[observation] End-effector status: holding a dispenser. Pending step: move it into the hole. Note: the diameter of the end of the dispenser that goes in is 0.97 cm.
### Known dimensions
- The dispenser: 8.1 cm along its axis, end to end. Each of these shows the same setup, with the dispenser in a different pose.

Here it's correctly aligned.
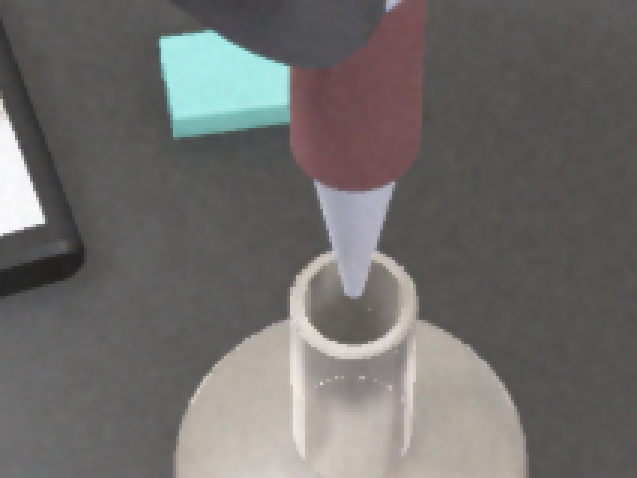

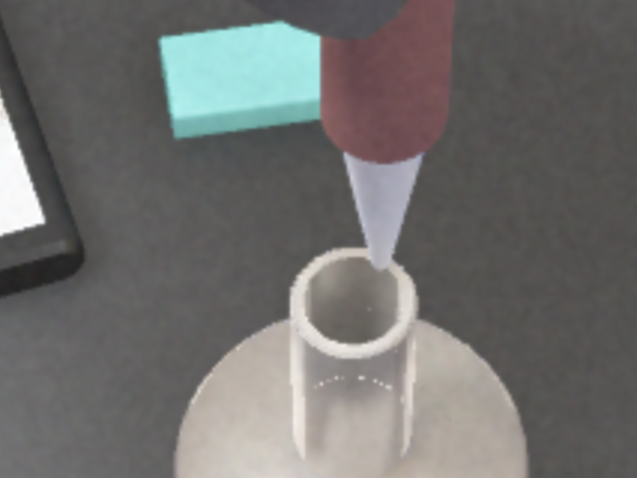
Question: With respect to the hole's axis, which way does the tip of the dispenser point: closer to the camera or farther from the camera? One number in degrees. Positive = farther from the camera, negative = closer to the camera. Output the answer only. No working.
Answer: 0
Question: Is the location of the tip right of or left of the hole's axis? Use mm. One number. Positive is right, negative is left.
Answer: 2.8
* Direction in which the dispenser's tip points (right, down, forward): [-0.06, 0.57, 0.82]
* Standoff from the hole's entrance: 0.2 mm
